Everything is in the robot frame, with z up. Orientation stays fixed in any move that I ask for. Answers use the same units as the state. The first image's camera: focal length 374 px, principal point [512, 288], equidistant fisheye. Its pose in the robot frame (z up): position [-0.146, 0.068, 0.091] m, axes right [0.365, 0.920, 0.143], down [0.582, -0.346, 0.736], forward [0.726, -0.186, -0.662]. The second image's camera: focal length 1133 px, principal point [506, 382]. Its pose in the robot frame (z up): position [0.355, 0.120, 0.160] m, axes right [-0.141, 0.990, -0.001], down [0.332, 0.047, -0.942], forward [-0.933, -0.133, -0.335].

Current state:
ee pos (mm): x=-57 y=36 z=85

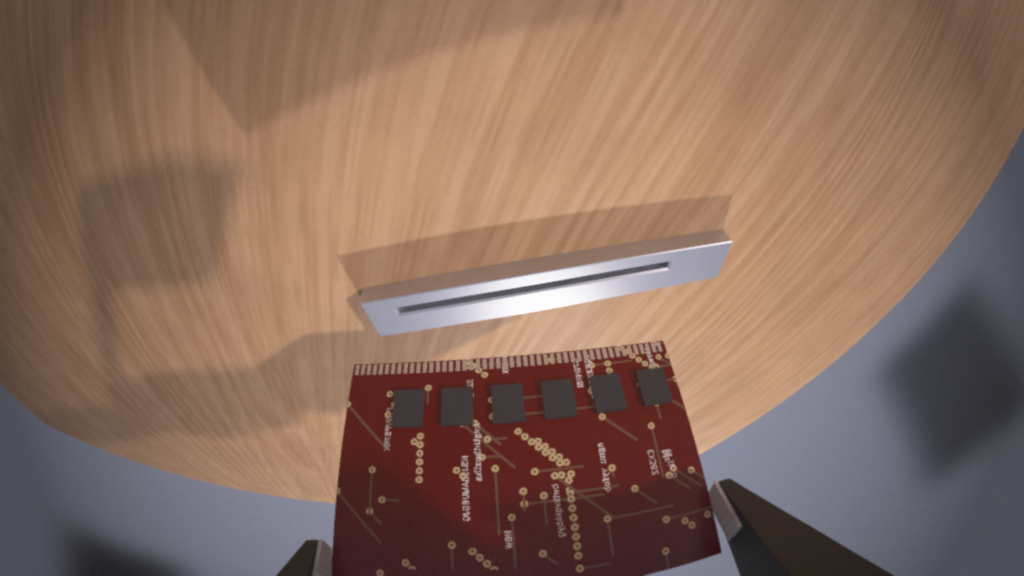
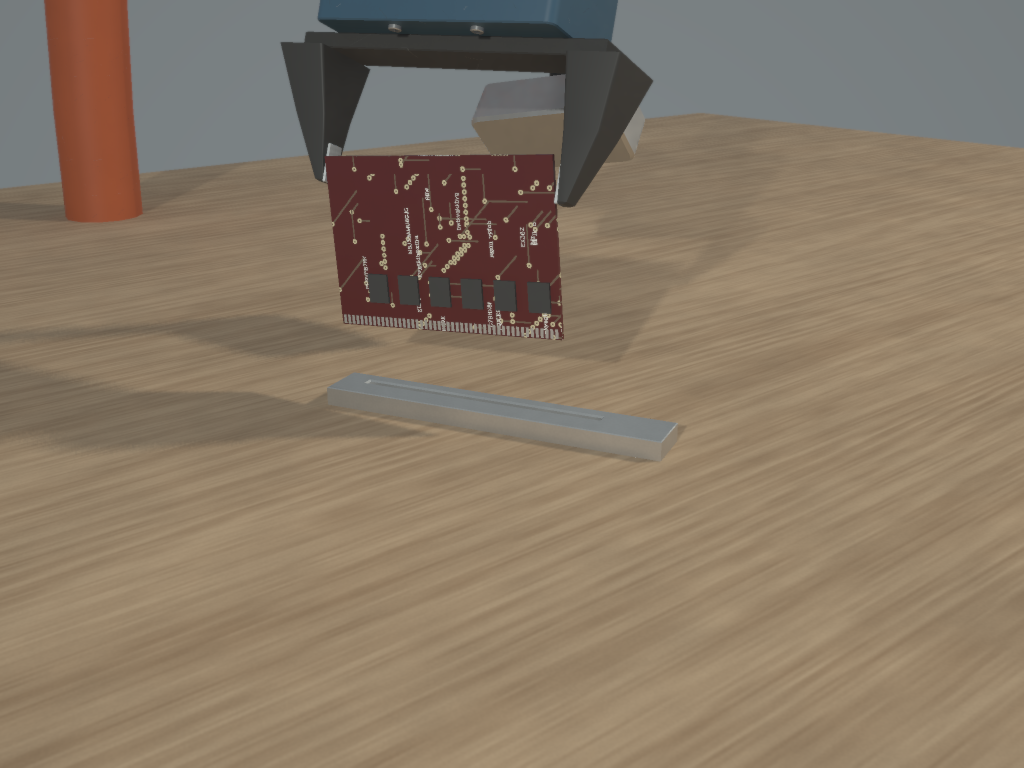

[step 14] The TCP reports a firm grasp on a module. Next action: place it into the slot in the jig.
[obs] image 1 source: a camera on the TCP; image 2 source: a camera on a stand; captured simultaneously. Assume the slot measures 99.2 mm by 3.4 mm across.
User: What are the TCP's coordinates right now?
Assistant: x=-57 y=36 z=85
